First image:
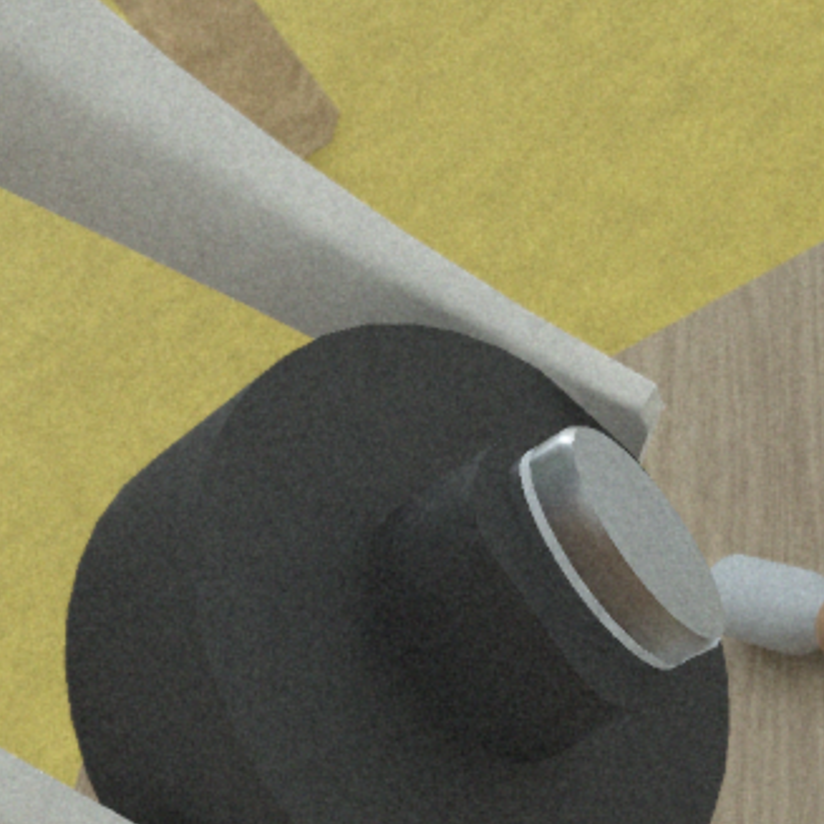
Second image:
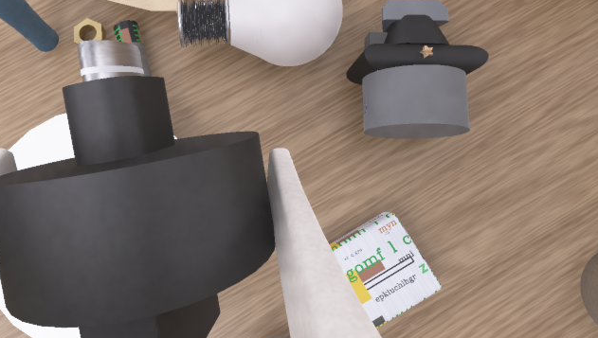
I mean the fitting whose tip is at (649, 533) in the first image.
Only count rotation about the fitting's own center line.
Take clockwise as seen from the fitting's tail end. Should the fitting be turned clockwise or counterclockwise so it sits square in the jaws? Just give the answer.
clockwise
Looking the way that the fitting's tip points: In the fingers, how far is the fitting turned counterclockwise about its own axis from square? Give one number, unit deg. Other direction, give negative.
+18
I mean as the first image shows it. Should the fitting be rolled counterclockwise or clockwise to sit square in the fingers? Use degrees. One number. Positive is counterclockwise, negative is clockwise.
+18
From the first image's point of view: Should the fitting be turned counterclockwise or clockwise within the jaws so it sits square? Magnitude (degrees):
18 degrees counterclockwise
